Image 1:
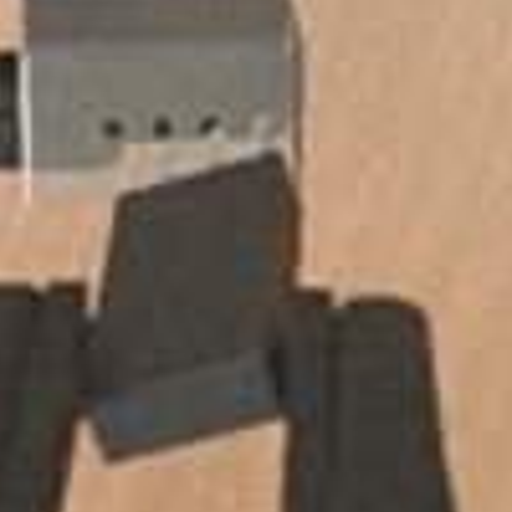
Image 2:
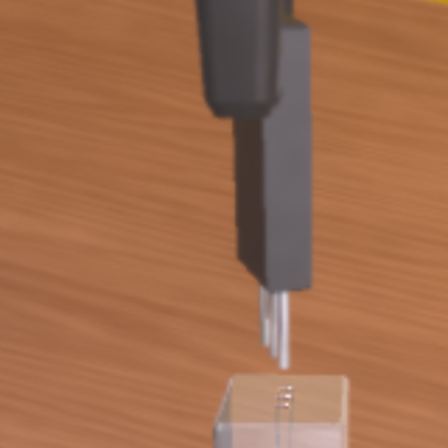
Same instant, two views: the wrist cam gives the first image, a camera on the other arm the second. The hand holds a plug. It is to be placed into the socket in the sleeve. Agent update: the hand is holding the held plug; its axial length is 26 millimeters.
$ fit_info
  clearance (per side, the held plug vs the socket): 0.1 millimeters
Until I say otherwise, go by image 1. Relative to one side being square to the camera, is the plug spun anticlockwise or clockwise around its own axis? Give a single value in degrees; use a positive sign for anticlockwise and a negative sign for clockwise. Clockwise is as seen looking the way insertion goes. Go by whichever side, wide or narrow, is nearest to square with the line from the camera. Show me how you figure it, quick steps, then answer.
Across its tip, its midline runs from [164, 152] to [273, 121]
Square to the camera, that would run from [161, 130] to [275, 144]
So it's rolled about 26° anticlockwise
=> 26
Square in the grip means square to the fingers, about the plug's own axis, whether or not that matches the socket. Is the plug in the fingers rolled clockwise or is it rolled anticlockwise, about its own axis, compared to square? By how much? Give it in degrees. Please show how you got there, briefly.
Across its tip, its midline runs from [164, 152] to [273, 121]
Square in the fingers, that would run from [160, 135] to [276, 139]
So it's rolled about 20° anticlockwise
=> 20° anticlockwise
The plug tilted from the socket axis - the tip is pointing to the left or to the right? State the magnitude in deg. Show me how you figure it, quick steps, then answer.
Tip at [218, 137]
20 mm back along its center line: [192, 343]
If it were straight, that would be at [250, 341]
The difference has a component of 57.8 px to the left
At about 22.24 px/mm, that's 57.8 / 22.24 = 2.6 mm
Its tail end leans asin(2.6 / 20) = 7° that way, so its tip points to the right
=> 7° right
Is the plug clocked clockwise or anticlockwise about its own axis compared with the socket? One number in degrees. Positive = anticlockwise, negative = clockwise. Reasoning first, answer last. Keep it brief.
Across its tip, its midline runs from [164, 152] to [273, 121]
Matched to the socket, that would run from [160, 135] to [276, 139]
So it's rolled about 20° anticlockwise
=> 20
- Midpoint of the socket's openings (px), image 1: [163, 129]
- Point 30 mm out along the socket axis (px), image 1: [201, 450]
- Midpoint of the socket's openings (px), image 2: [284, 397]
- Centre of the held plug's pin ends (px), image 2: [275, 354]
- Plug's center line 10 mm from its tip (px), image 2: [272, 231]
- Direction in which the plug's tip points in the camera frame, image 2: [0.00, 0.89, 0.45]
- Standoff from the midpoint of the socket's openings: 2.8 mm
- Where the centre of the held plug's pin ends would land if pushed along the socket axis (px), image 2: [275, 388]
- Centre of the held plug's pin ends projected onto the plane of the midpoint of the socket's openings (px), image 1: [214, 113]
